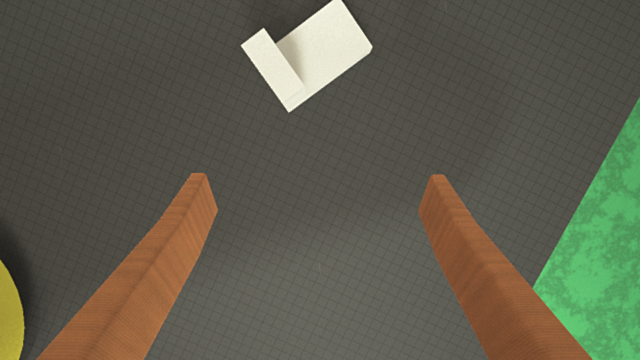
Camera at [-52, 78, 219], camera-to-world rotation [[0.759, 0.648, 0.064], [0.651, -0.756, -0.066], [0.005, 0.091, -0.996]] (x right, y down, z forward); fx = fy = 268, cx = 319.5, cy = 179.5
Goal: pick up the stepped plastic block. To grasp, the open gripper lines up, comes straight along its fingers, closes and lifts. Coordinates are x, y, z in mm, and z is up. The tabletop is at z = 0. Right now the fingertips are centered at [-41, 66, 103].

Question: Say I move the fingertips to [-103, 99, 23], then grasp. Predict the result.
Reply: It's held firmly, and lifts cleanly.
